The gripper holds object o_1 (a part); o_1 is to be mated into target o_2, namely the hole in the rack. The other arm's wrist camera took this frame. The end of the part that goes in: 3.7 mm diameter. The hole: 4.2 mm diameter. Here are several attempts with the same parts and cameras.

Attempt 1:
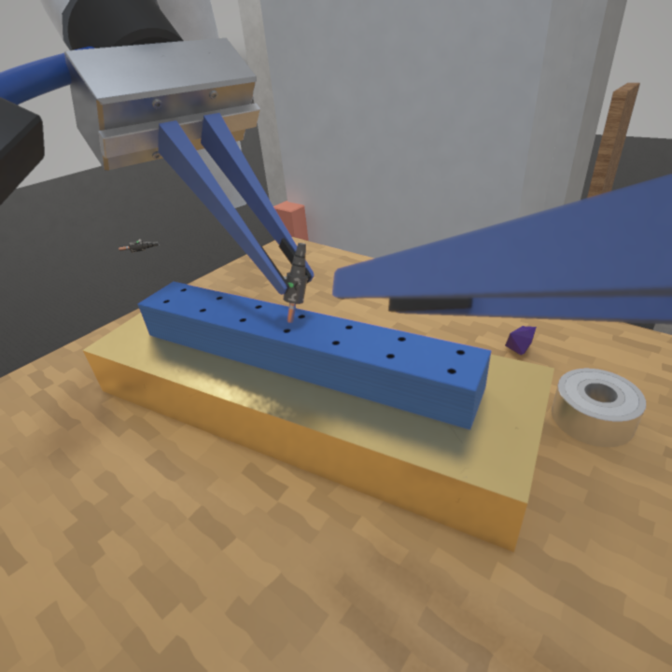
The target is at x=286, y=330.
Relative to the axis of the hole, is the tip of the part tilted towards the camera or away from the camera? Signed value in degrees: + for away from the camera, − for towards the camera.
-11
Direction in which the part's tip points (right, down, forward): [-0.18, 0.92, 0.36]
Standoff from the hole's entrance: 0.47 cm

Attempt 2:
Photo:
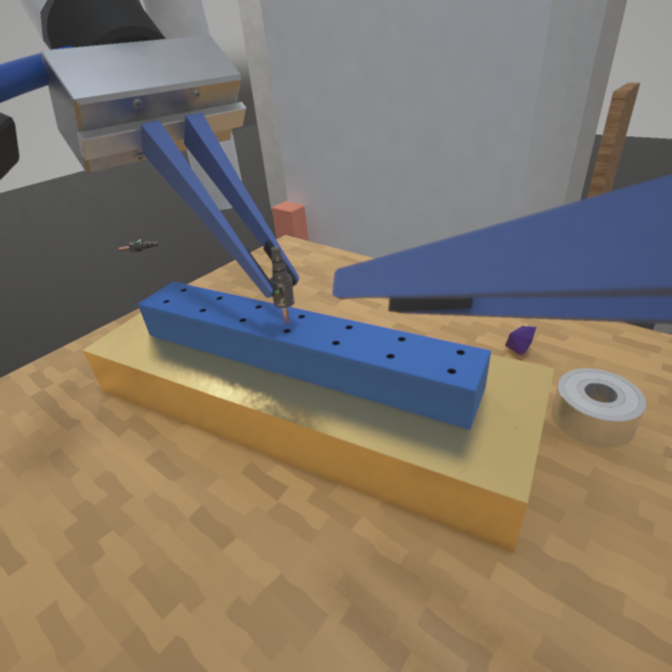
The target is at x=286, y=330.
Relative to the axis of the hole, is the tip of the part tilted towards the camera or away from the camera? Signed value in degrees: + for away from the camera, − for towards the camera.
0
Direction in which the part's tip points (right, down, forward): [0.08, 0.82, 0.57]
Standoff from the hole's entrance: 0.55 cm

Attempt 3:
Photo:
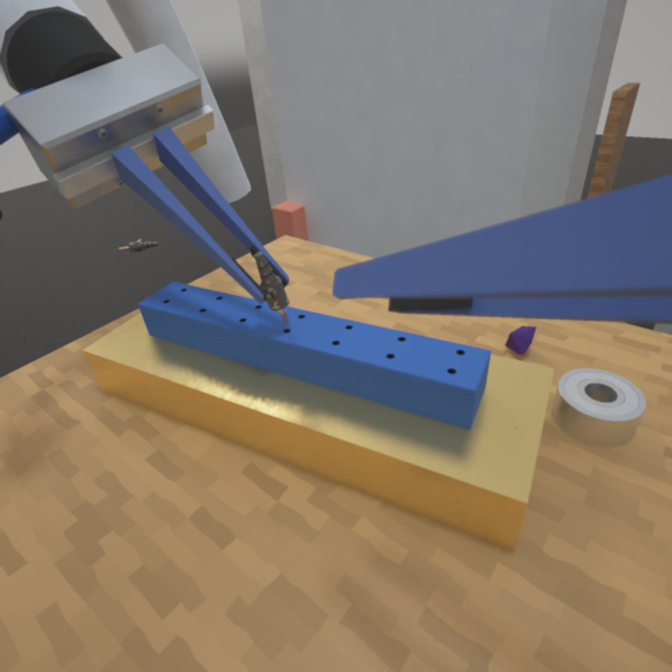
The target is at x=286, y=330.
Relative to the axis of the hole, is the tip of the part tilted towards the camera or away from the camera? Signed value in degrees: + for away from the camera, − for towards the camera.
3
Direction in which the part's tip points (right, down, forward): [0.26, 0.75, 0.61]
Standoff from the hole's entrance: 0.49 cm

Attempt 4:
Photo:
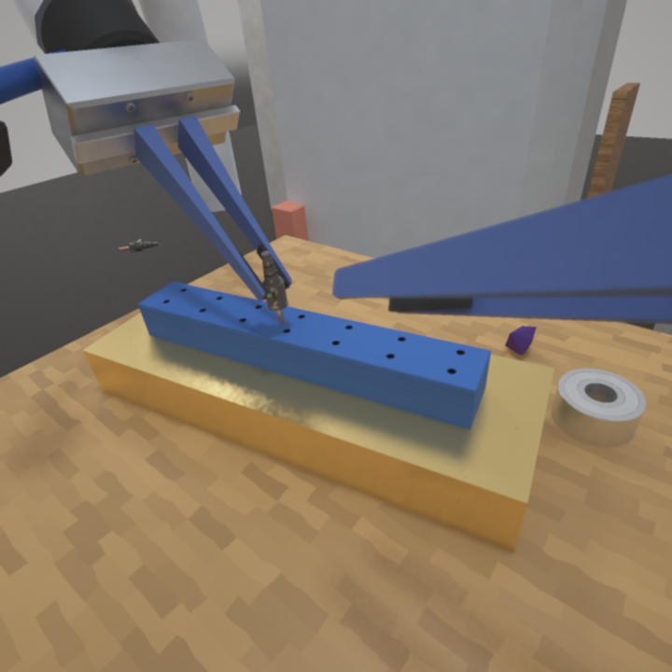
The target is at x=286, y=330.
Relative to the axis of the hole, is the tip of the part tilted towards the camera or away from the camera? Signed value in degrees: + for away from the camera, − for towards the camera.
4
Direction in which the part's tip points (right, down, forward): [0.12, 0.77, 0.63]
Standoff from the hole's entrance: 0.41 cm

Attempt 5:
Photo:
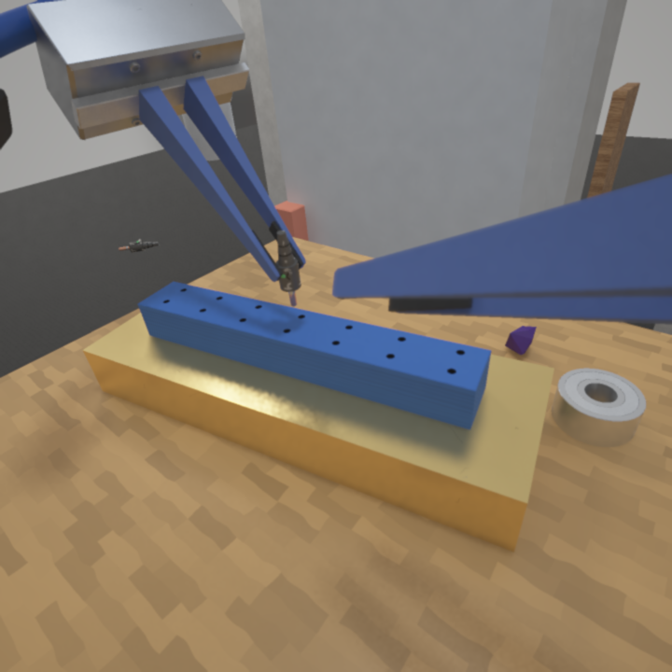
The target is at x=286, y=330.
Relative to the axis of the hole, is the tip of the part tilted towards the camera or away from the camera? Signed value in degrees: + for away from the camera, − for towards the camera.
5
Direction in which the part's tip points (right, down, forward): [0.09, 0.76, 0.64]
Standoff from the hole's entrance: 1.36 cm
